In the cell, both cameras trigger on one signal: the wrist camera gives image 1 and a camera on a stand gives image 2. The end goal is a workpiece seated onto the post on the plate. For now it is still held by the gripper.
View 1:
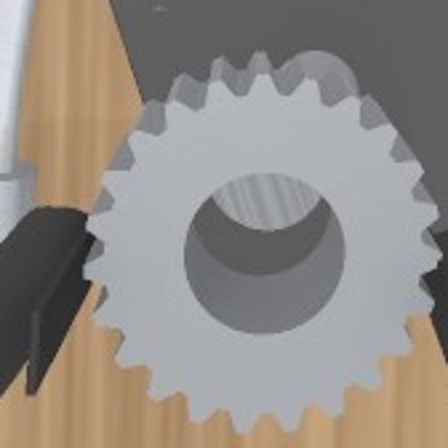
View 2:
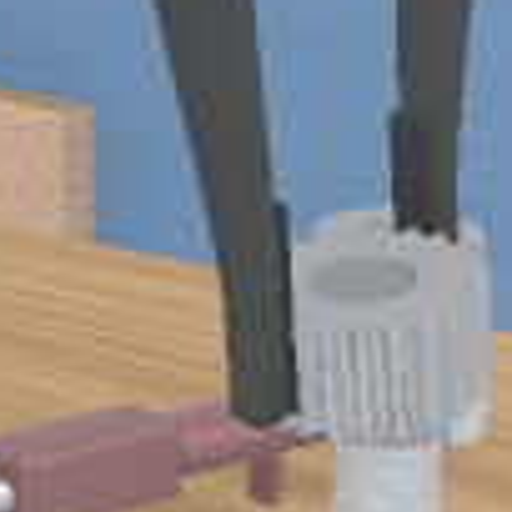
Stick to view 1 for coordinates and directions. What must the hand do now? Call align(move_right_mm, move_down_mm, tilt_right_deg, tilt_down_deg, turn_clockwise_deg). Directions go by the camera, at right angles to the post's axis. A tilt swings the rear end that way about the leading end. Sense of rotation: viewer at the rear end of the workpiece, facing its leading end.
align(-0.6, -2.5, -10, -1, 0)
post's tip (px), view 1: (265, 167)
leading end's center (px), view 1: (261, 206)
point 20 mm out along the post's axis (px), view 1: (232, 217)
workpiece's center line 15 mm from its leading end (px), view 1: (264, 252)
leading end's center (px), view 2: (372, 384)
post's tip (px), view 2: (389, 432)
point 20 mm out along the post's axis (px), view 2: (394, 288)
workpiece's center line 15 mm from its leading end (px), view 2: (363, 281)
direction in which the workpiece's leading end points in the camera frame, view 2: [0.05, 0.89, 0.46]
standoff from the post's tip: 6 mm
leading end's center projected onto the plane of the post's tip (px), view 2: (370, 430)
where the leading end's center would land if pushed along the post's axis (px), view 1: (270, 190)
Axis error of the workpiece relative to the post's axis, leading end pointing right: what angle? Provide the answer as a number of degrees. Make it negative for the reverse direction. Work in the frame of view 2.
5.8
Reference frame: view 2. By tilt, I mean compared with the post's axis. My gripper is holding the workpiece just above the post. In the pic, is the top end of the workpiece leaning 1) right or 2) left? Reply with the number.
2
